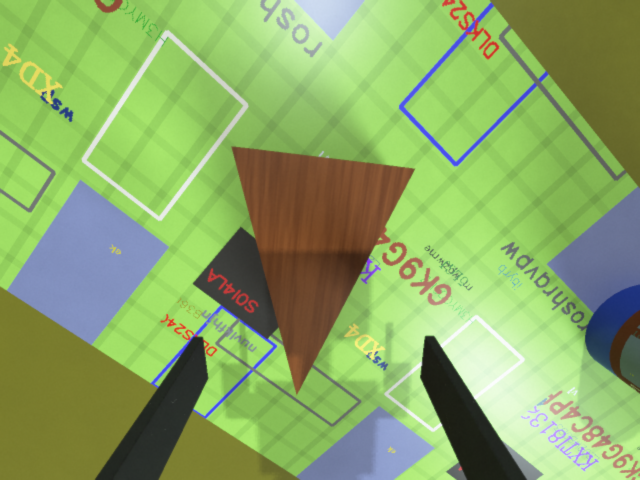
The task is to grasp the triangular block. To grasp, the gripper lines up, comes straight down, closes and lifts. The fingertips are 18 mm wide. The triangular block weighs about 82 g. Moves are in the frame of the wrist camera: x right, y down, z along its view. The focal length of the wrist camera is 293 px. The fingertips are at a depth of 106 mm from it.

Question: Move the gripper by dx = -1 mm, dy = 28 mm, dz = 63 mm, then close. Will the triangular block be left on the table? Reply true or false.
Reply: true

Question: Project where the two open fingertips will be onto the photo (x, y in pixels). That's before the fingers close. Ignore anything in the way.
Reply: (247, 361) and (382, 361)

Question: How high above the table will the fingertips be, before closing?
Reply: 3 mm

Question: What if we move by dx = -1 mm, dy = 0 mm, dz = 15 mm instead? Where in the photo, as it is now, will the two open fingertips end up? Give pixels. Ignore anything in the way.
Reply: (217, 342) and (405, 341)

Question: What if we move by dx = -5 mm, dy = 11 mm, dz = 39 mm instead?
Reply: (226, 347) and (383, 347)

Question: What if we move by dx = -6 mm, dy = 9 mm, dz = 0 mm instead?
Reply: (190, 381) and (404, 380)

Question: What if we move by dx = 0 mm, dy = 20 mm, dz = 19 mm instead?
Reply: (223, 386) and (406, 385)
